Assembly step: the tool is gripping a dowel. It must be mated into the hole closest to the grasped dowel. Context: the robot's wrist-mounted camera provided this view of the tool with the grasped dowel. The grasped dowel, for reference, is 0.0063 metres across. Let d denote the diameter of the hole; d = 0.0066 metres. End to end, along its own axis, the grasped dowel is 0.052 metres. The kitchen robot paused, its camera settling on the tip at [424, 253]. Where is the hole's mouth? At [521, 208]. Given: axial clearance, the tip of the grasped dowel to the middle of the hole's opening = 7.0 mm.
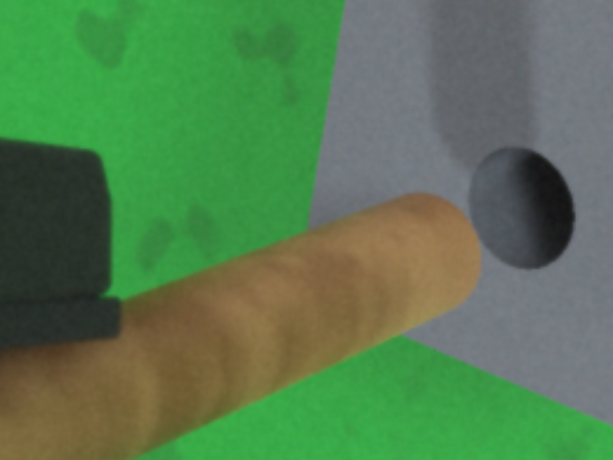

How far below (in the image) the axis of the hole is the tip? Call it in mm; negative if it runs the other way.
0.4

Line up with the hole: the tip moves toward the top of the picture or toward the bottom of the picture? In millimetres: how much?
up, 0.4 mm

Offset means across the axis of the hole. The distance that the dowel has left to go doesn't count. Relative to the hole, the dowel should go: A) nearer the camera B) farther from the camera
A

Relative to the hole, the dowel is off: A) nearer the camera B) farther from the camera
B

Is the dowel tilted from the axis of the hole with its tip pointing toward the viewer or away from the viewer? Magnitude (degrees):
away, 7°

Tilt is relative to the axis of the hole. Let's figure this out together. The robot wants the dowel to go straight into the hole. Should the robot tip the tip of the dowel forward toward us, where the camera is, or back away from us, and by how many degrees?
Forward toward us, 7 degrees.
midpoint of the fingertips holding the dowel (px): [54, 448]
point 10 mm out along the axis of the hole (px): [407, 250]
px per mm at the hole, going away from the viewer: 15.6
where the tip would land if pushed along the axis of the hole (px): [502, 224]
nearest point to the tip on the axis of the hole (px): [443, 237]
